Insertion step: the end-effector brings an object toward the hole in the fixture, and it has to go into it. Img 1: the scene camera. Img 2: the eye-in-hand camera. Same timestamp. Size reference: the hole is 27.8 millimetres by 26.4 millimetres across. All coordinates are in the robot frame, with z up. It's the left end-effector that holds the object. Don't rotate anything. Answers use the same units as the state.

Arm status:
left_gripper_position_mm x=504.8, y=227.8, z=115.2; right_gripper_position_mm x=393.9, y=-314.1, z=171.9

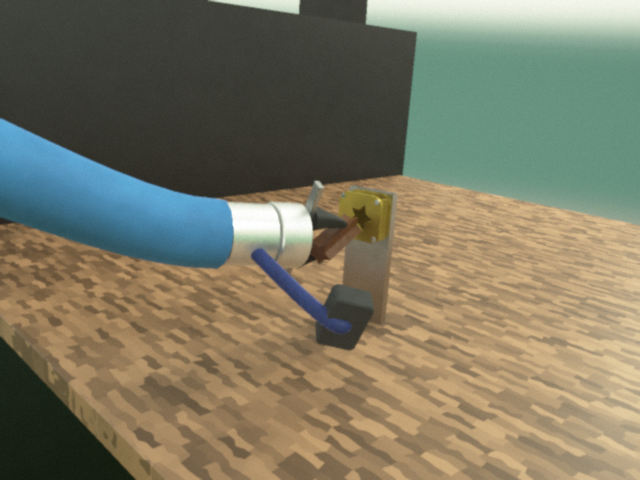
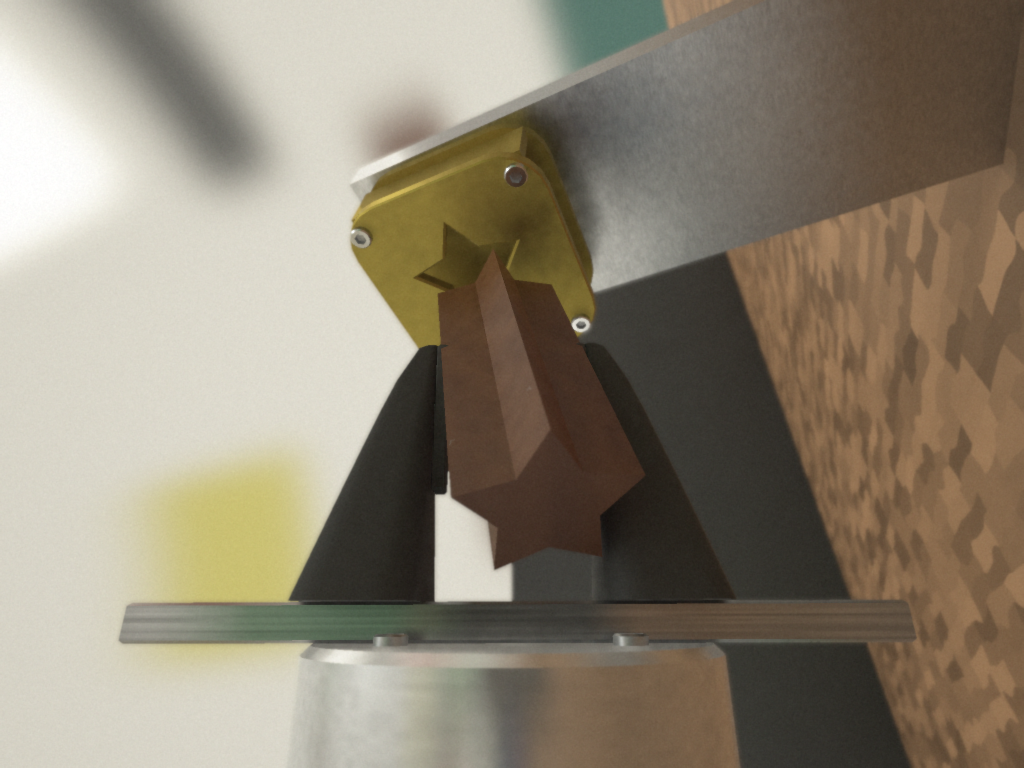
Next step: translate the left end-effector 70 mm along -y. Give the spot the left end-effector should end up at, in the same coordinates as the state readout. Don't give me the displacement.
x=504.8, y=157.8, z=115.2
